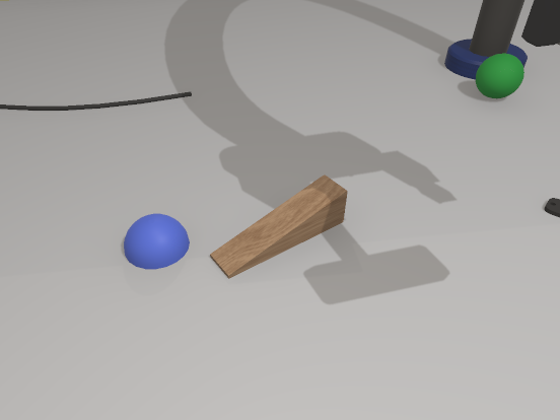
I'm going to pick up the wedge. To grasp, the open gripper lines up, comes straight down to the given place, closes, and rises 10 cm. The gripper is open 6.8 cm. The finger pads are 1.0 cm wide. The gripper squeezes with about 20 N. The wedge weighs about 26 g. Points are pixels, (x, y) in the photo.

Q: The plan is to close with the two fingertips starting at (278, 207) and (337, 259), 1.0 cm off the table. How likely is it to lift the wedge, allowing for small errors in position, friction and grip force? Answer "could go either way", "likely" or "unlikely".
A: likely
